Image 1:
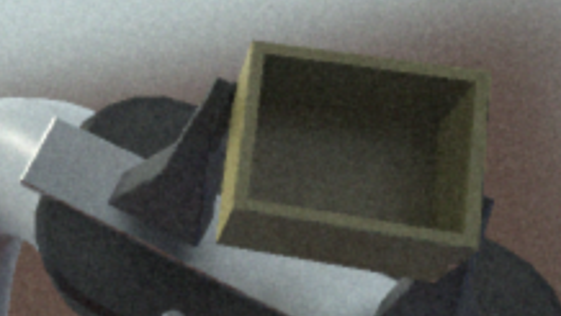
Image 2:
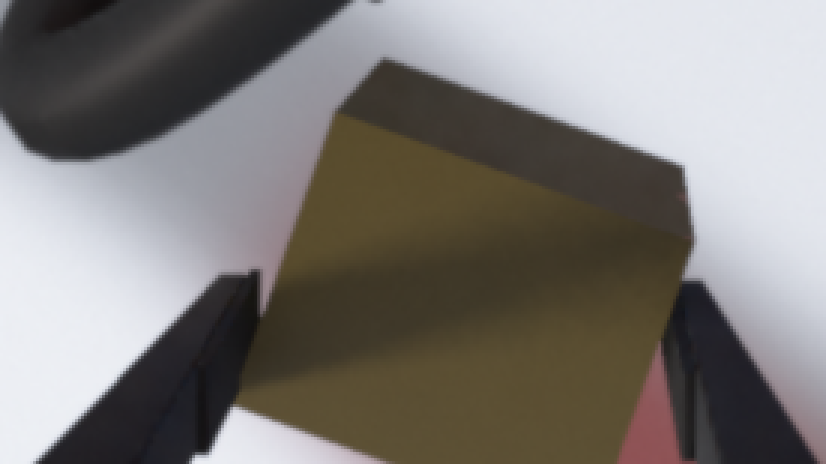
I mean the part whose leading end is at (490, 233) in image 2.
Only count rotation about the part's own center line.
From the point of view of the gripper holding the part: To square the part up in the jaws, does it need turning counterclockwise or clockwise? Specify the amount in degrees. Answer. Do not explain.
Counterclockwise, 19 degrees
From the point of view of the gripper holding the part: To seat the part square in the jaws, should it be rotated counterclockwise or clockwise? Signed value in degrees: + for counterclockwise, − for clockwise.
19
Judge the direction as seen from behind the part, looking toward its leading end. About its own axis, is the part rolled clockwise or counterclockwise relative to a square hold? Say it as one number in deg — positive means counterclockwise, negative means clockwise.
-19
